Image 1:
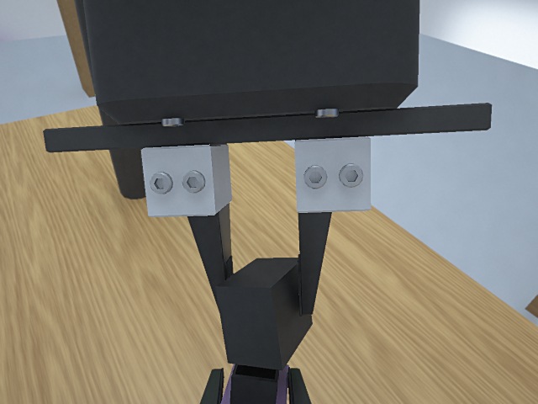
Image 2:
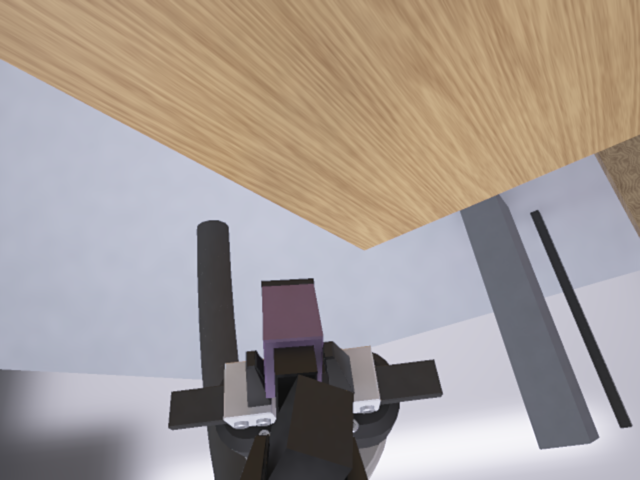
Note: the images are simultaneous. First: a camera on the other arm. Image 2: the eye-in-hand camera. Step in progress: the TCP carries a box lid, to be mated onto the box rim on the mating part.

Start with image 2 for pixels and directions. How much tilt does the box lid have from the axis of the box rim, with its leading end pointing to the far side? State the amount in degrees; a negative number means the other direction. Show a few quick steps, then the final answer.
If it were straight, the box lid would be seen about 55° from end-on
It's seen about 52° from end-on
Its tail end leans 55 - 52 = 3° to the near side, so its leading end points to the far side
=> 3
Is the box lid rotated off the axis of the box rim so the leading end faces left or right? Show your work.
Leading end at (311, 409)
10 mm back along its center line: (307, 442)
If it were straight, that would be at (315, 443)
The difference has a component of 8.0 px left
At about 3.85 px/mm, that's 8.0 / 3.85 = 2.1 mm
Its tail end leans asin(2.1 / 10) = 12° that way, so its leading end points right
=> Right
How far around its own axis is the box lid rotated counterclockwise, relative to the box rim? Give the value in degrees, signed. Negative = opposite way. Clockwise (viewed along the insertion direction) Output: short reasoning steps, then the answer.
Across its leading end, its midline runs from (284, 400) to (337, 417)
Matched to the box rim, that would run from (283, 406) to (339, 412)
So it's rolled about 19° clockwise
=> -19
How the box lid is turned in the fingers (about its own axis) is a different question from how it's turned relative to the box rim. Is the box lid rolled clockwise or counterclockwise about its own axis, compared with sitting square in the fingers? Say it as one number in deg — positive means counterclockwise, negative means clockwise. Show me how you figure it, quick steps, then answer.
Across its leading end, its midline runs from (284, 400) to (337, 417)
Square in the fingers, that would run from (283, 406) to (339, 412)
So it's rolled about 19° clockwise
=> -19
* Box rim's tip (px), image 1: (259, 356)
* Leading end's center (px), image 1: (273, 342)
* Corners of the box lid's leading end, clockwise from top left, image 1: (266, 321), (312, 324), (283, 371), (227, 363)
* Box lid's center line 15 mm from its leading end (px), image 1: (266, 292)
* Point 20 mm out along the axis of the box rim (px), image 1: (263, 290)
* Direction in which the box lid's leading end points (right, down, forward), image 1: [0.14, 0.98, 0.11]
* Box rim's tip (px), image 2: (296, 396)
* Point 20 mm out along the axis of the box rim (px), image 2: (302, 464)
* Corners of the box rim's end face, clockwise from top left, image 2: (274, 375), (317, 371), (315, 416), (276, 420)
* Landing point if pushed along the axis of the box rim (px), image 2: (309, 395)
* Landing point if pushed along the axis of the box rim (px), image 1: (272, 357)
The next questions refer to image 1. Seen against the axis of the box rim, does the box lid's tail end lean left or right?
Left
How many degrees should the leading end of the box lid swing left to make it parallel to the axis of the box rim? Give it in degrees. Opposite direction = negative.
12
